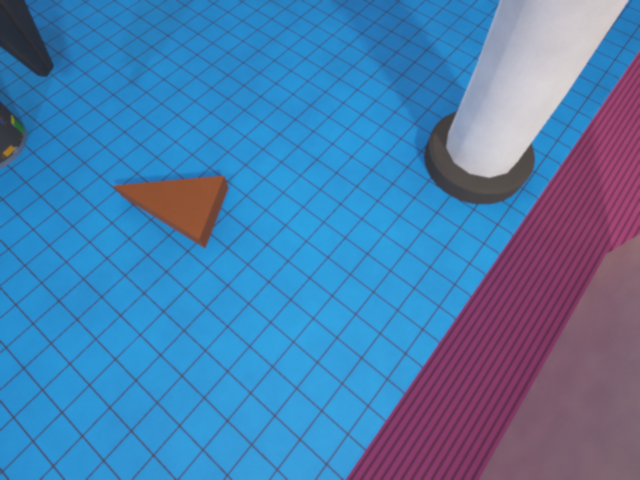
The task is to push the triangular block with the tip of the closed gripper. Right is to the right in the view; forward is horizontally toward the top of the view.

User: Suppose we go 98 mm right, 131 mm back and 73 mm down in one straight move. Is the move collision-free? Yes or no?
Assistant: Yes
